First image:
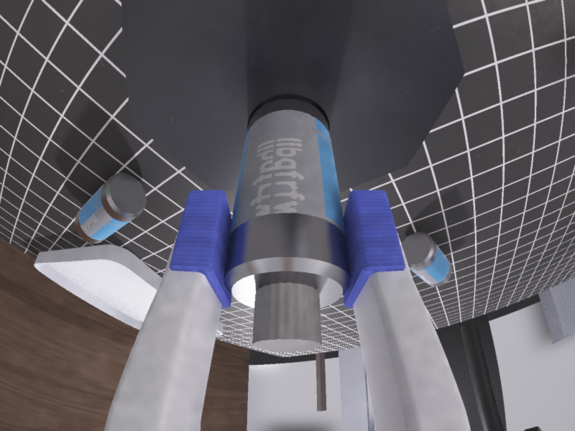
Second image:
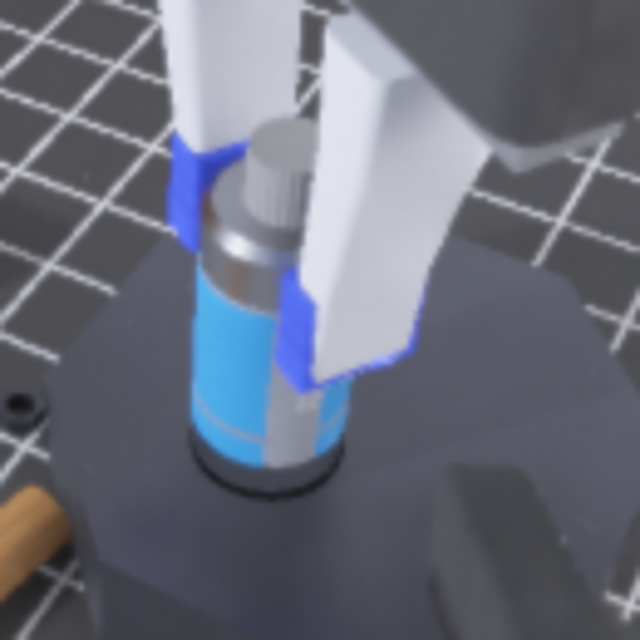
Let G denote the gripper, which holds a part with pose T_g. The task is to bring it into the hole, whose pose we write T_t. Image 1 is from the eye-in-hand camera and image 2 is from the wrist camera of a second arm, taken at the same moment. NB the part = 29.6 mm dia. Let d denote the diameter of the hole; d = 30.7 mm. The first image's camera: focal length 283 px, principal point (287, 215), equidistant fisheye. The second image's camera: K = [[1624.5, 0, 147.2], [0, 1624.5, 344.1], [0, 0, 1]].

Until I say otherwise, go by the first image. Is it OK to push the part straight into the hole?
Yes. It's lined up and straight, so push it straight in.
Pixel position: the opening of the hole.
(288, 130)
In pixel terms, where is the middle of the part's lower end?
(288, 130)
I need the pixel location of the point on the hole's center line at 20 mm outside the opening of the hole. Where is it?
(288, 166)
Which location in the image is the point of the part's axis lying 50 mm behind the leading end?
(287, 248)
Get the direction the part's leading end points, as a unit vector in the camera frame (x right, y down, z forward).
[0.01, -0.79, 0.61]
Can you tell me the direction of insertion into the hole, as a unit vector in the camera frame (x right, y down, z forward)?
[0.00, -0.79, 0.61]
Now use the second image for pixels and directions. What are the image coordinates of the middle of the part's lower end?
(266, 438)
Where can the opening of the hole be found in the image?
(267, 439)
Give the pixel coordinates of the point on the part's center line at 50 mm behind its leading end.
(282, 254)
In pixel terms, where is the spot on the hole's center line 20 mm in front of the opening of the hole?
(273, 371)
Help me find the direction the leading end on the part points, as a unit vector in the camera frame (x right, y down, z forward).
[-0.01, 0.69, 0.73]
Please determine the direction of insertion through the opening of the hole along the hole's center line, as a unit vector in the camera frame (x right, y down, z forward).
[-0.01, 0.69, 0.73]
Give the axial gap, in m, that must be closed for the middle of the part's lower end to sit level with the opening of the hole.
0.0002 m
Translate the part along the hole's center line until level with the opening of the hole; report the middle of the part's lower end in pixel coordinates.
(265, 439)
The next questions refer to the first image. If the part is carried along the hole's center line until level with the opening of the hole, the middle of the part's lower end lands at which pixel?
(288, 130)
